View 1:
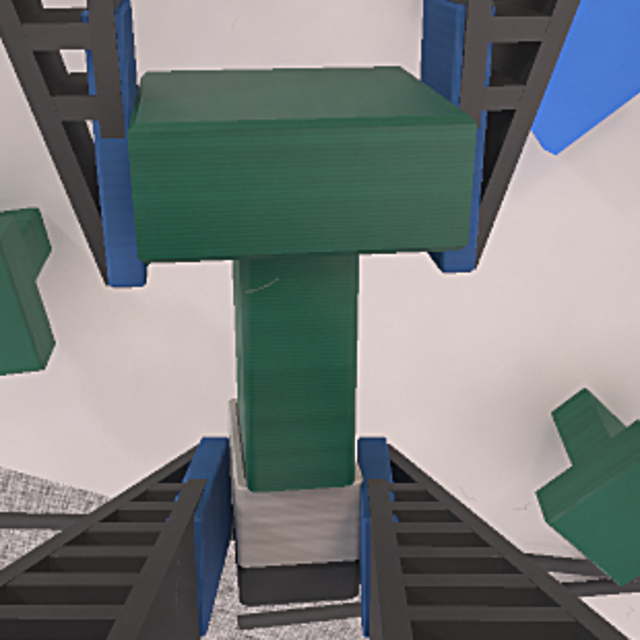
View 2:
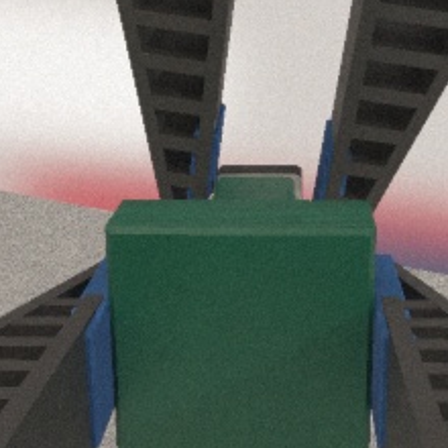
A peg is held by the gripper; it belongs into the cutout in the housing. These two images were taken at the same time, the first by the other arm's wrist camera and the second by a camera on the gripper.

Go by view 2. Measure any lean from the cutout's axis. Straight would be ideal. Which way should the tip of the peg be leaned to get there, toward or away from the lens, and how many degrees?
Toward the lens, 3°

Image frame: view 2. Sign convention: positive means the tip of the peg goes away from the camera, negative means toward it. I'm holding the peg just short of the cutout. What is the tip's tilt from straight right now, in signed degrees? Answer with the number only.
3

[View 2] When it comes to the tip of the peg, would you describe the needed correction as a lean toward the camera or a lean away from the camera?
Toward

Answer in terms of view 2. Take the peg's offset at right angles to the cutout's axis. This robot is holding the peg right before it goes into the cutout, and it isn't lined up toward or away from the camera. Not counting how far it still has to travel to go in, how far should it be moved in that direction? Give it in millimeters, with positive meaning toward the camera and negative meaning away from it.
-6 mm
